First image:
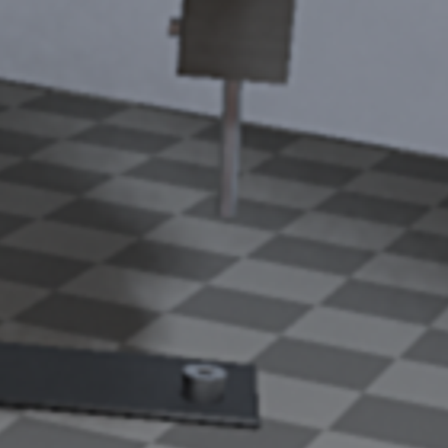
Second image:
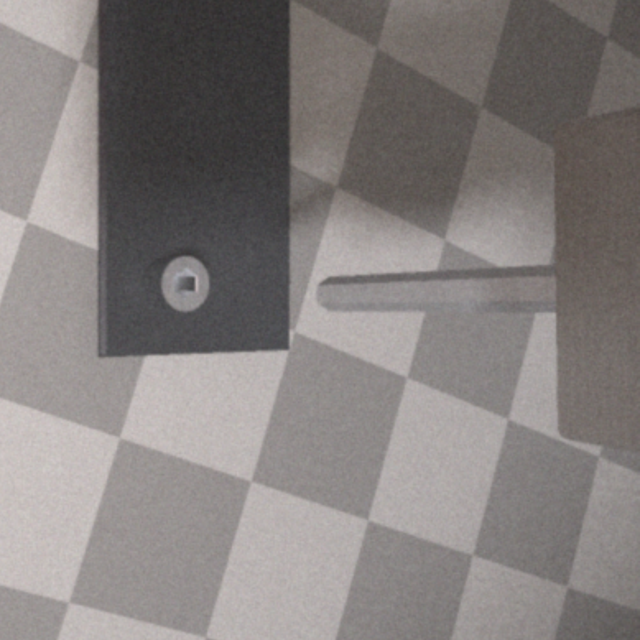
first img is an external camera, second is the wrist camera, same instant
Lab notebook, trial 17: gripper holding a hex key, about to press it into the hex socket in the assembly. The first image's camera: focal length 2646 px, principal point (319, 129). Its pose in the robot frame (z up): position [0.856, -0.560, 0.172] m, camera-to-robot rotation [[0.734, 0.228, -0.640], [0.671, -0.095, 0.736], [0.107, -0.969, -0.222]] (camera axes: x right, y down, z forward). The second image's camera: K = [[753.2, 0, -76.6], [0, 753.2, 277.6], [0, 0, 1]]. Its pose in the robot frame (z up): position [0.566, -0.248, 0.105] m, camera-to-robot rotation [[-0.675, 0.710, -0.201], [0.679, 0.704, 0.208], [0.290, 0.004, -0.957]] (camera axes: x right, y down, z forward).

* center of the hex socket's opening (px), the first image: (204, 371)
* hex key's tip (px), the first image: (225, 215)
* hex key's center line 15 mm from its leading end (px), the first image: (229, 139)
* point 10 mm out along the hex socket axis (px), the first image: (209, 323)
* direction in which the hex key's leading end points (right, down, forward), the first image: [-0.06, 0.97, 0.22]
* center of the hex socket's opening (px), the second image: (185, 283)
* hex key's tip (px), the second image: (327, 294)
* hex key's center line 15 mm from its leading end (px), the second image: (467, 290)
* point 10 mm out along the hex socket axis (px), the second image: (230, 284)
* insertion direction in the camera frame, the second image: [-0.29, 0.00, 0.96]
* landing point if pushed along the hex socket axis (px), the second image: (143, 288)
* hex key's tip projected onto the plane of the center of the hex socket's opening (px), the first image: (208, 383)
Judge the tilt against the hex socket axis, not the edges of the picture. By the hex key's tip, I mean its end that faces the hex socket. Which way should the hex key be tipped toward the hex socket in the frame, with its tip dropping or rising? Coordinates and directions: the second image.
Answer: rising
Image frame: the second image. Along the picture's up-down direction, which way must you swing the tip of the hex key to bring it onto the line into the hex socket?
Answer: Upward
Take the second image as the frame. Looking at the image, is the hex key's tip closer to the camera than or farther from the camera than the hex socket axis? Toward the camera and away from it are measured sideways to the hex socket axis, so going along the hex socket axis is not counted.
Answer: closer
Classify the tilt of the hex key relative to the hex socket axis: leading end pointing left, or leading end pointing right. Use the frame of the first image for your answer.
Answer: right
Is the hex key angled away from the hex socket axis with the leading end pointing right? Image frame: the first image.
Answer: yes
